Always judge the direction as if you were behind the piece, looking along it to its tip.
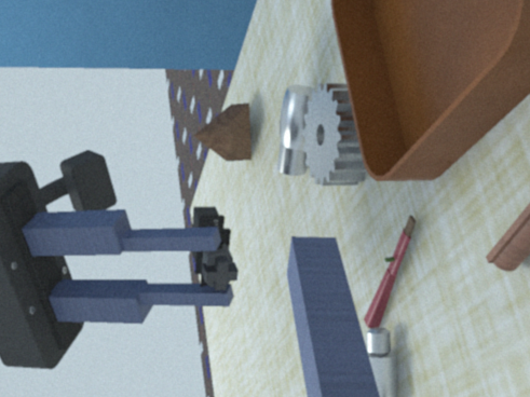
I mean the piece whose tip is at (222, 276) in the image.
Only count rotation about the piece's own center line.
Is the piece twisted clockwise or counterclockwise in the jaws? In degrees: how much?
16° counterclockwise
